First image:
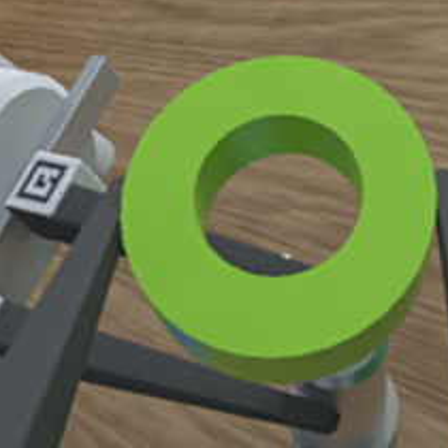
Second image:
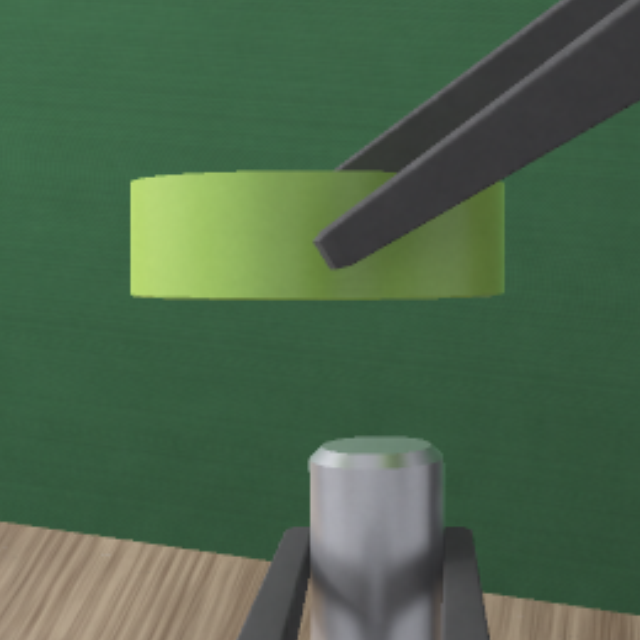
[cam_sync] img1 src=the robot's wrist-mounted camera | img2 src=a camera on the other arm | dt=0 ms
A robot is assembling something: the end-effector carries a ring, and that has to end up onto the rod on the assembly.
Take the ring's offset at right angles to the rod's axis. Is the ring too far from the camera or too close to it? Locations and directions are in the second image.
Too close to the camera, by 12 mm.

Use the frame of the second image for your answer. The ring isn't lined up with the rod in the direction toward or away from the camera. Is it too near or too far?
Too near

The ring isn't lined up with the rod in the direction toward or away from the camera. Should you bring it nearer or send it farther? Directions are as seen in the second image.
Farther

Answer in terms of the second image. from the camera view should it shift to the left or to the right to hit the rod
to the right

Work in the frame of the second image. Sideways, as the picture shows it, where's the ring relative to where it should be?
Too far left
